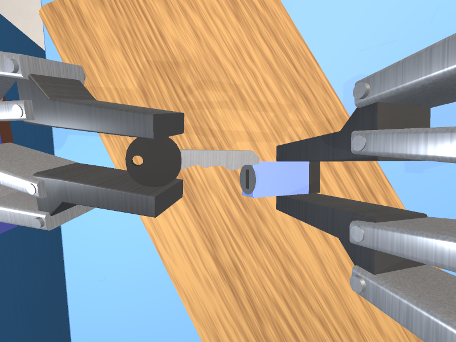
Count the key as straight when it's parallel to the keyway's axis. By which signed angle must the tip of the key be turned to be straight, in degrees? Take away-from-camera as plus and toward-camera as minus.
+11°
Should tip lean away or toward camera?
away
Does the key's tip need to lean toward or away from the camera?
It needs to lean away from the camera.
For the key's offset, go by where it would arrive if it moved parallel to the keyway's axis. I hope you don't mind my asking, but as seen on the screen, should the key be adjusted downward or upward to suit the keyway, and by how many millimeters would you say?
Downward, 8.1 mm
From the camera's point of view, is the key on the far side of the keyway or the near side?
The near side
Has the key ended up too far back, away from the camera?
No
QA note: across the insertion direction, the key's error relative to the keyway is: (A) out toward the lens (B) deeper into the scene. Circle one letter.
A
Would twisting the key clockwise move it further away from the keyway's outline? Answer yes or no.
Yes
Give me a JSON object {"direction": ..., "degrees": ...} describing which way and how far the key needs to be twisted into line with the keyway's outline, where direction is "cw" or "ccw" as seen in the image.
{"direction": "ccw", "degrees": 9}
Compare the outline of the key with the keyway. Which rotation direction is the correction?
Counterclockwise
